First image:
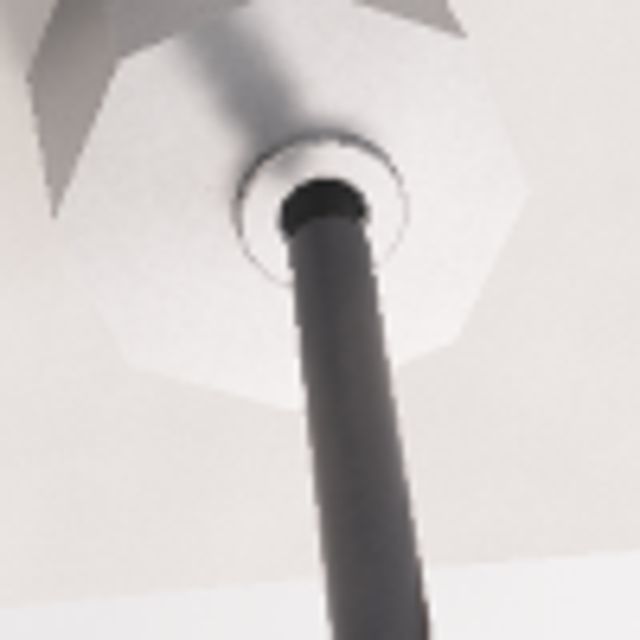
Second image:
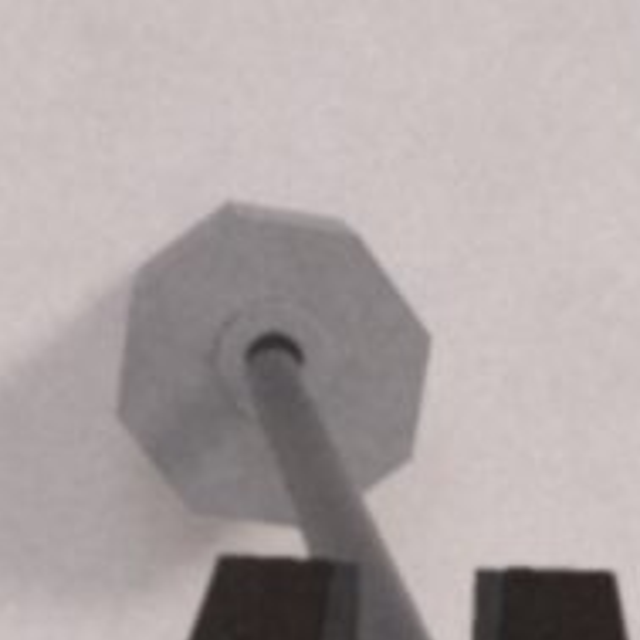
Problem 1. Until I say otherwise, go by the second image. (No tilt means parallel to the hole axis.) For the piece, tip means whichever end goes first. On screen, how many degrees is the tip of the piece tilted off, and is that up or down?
5°, up
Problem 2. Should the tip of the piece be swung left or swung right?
It should be swung right.
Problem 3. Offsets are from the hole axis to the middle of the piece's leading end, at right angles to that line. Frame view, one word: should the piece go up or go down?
up
